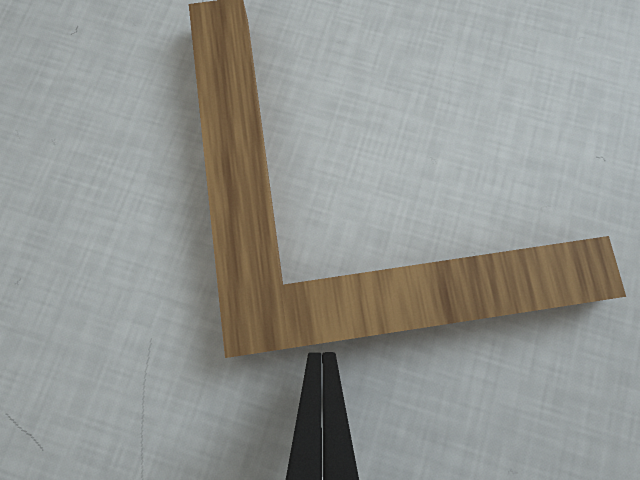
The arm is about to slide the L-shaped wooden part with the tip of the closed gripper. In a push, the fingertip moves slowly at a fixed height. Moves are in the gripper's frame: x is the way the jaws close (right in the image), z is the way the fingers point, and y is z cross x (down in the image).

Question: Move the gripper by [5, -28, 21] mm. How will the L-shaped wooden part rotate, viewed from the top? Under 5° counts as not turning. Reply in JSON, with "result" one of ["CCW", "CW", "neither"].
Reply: {"result": "neither"}

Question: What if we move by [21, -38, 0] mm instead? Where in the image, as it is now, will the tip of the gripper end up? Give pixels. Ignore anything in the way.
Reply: [410, 249]

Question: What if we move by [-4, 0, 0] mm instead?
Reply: [309, 374]

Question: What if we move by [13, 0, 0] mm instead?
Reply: [371, 374]
